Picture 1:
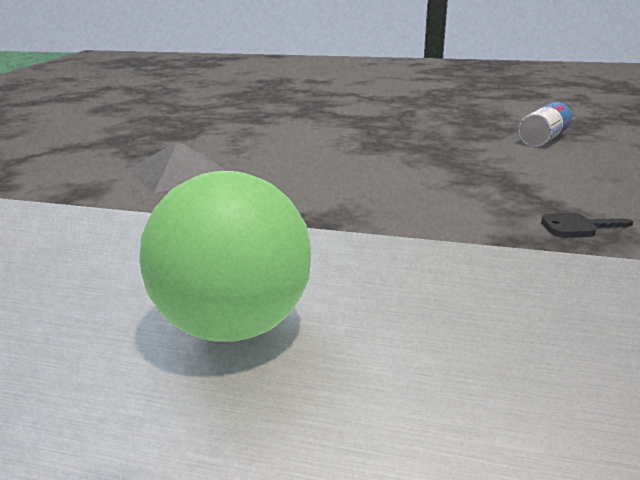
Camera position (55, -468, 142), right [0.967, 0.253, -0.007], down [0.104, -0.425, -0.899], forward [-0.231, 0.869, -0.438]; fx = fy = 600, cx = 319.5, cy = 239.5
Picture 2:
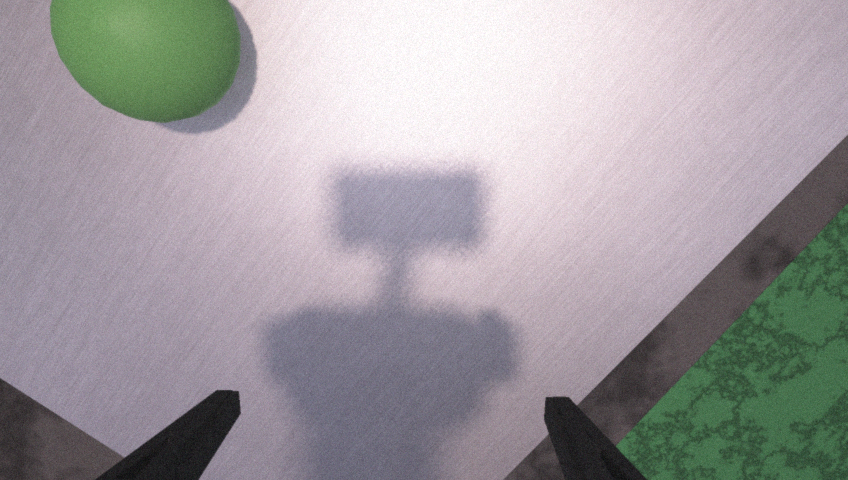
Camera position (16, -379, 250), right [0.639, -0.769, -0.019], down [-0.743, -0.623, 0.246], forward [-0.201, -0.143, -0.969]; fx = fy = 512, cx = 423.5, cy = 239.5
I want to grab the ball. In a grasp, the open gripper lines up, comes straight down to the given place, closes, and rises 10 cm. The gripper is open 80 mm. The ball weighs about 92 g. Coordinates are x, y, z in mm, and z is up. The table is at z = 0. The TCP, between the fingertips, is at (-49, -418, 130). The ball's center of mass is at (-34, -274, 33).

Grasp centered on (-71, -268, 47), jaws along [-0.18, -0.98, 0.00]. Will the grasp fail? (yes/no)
yes
